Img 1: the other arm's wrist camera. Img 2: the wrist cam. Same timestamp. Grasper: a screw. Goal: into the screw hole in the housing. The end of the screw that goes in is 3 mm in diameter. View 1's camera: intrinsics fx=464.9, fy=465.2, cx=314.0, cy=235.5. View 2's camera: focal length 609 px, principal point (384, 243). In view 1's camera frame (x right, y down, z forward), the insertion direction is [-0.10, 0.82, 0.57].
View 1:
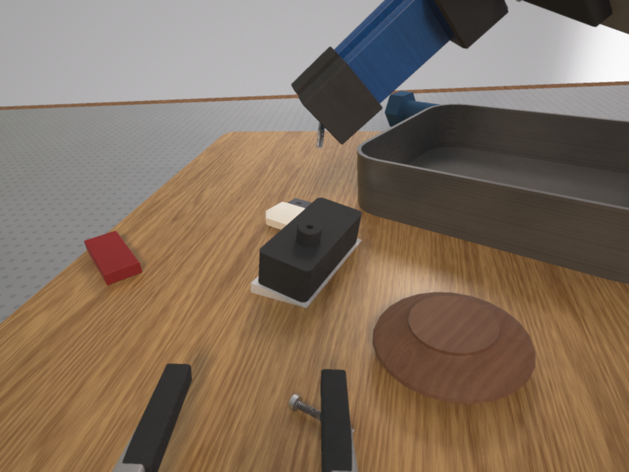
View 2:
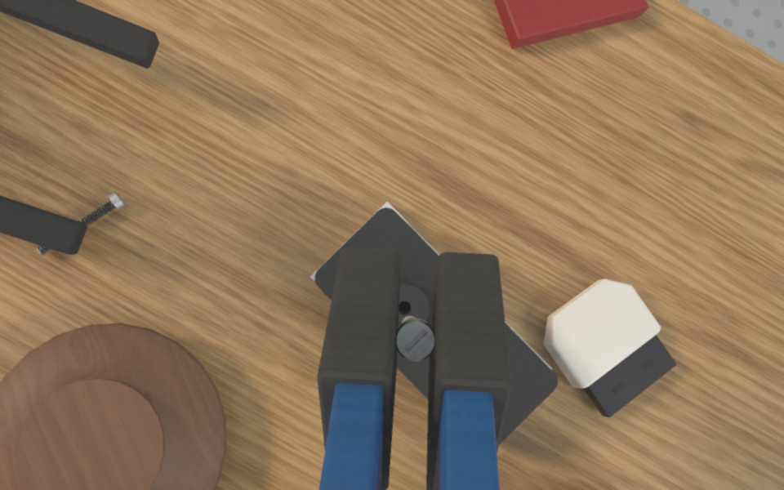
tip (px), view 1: (319, 147)
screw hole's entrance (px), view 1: (309, 226)
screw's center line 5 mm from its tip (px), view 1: (320, 136)
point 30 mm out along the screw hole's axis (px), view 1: (316, 171)
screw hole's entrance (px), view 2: (404, 308)
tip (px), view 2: (409, 323)
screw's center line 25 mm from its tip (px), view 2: (415, 340)
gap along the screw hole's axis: 42.2 mm
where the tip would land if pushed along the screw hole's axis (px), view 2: (404, 308)
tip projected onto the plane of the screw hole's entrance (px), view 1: (309, 226)
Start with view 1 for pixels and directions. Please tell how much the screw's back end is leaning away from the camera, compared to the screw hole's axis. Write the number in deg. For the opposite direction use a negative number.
0
